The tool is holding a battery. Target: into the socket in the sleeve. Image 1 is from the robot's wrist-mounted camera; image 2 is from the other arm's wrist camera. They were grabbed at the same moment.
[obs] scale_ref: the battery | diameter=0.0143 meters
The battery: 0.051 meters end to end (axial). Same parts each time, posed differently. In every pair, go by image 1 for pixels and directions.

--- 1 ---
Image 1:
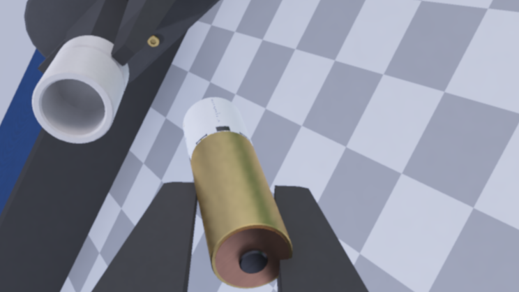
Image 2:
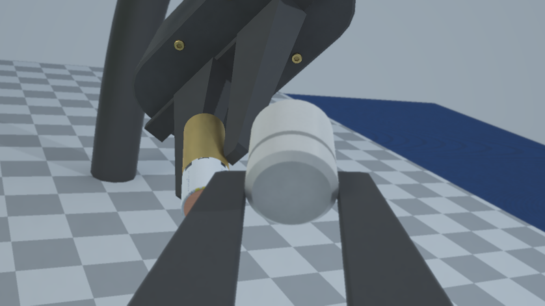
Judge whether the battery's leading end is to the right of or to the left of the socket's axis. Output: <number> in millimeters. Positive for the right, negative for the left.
33.2

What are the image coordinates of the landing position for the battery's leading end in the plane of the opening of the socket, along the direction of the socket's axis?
(212, 119)

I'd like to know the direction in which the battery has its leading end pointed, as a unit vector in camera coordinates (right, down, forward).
[-0.14, -0.48, 0.87]

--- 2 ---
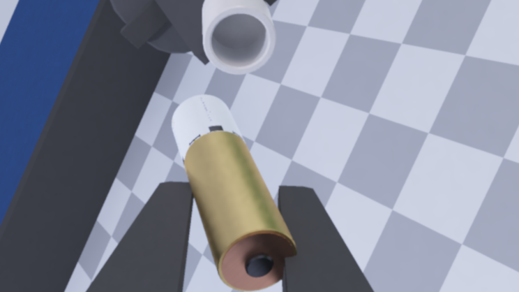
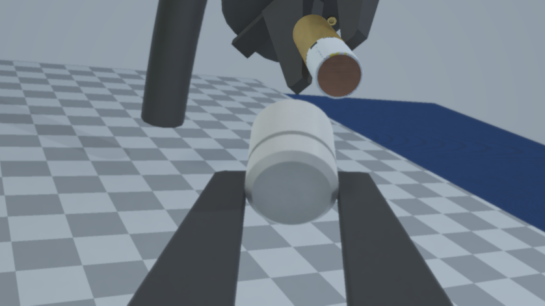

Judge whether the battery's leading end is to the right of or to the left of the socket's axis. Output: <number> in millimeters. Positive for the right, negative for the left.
-11.8

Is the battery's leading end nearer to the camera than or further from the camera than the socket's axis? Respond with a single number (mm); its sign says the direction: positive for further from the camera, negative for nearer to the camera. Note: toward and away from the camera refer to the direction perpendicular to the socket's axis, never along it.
7.0

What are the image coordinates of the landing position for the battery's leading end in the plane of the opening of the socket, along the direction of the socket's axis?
(199, 68)

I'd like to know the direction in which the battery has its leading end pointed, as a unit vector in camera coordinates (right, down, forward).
[-0.21, -0.51, 0.83]

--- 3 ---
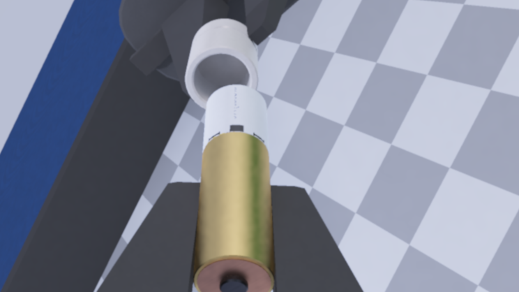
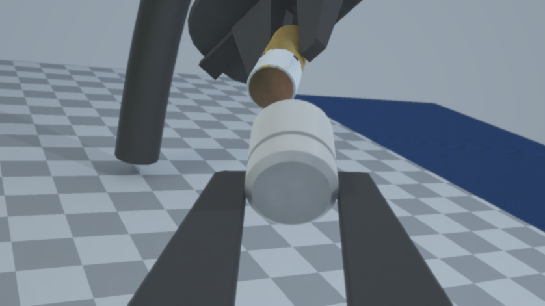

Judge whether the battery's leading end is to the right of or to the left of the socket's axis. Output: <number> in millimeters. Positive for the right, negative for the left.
4.2

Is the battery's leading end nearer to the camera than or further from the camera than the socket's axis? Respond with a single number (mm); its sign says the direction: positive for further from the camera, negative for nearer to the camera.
-4.4

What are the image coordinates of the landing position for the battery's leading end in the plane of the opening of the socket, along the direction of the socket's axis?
(238, 67)

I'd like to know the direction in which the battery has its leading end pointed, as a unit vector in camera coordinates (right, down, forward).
[0.04, -0.64, 0.77]

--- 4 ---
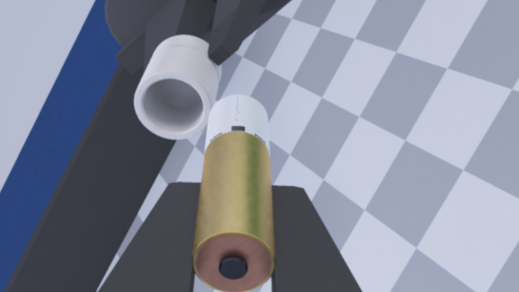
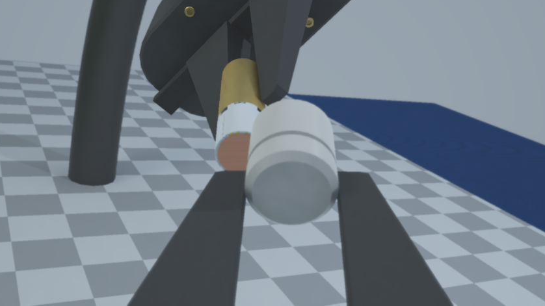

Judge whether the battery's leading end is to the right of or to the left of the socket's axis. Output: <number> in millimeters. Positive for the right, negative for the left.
16.5

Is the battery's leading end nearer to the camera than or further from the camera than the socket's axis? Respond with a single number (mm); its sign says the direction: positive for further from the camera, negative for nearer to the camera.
-5.5

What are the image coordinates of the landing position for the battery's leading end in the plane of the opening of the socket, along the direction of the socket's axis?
(240, 105)

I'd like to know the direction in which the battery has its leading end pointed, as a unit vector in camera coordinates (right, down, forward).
[0.05, -0.52, 0.85]

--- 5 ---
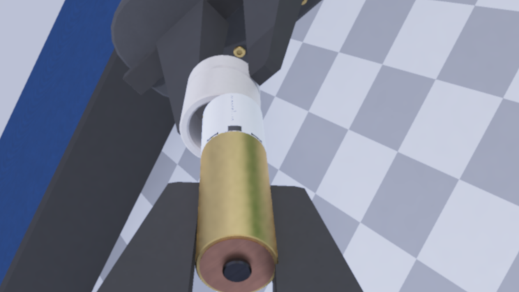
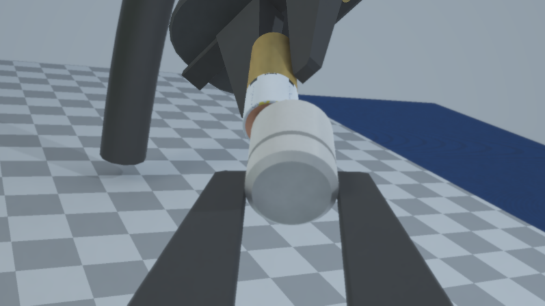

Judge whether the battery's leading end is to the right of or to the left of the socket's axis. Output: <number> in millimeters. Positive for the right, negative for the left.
2.8

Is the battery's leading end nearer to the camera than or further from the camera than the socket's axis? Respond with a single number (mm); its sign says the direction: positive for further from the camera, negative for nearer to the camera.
-4.6

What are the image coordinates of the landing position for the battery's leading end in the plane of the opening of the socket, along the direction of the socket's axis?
(232, 114)

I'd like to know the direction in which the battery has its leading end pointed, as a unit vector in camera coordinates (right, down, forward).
[0.01, -0.53, 0.84]

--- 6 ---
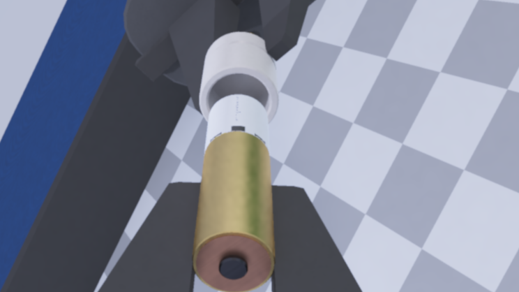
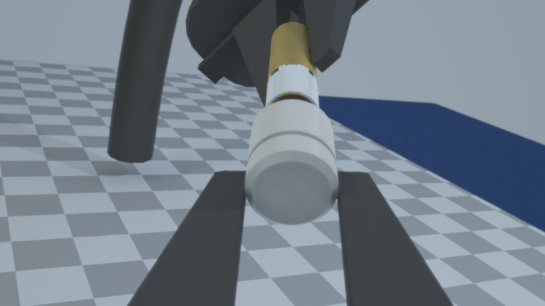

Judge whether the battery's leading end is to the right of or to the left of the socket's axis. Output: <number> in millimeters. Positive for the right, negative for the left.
0.0

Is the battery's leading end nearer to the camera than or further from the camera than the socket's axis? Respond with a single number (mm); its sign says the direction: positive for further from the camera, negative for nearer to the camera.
0.0

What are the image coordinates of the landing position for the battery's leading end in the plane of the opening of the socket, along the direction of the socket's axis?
(238, 102)

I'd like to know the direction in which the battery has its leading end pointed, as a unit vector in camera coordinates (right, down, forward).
[0.05, -0.52, 0.85]
